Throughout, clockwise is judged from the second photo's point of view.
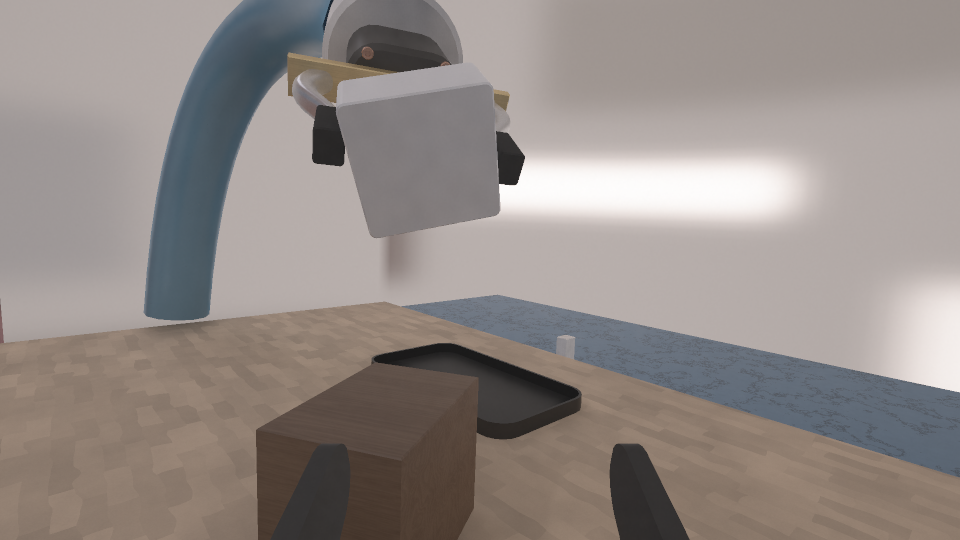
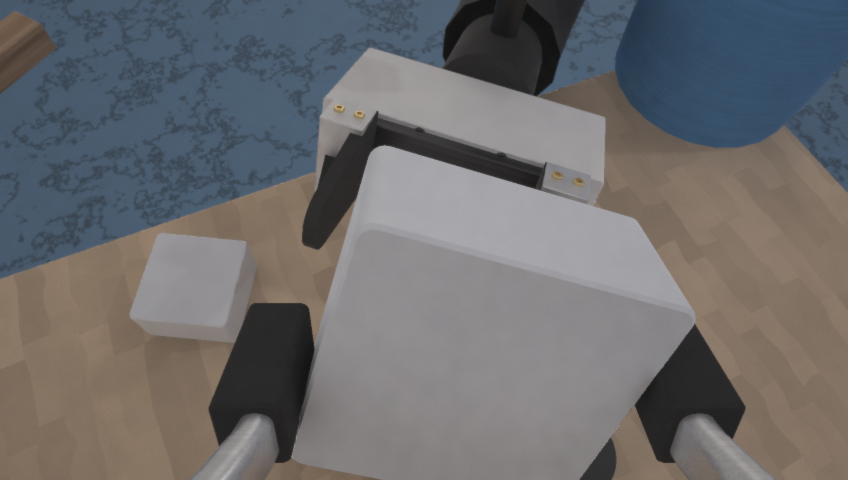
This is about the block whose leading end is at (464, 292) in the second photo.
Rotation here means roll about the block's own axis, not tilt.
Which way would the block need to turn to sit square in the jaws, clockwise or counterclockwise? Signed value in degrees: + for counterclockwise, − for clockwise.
17.7
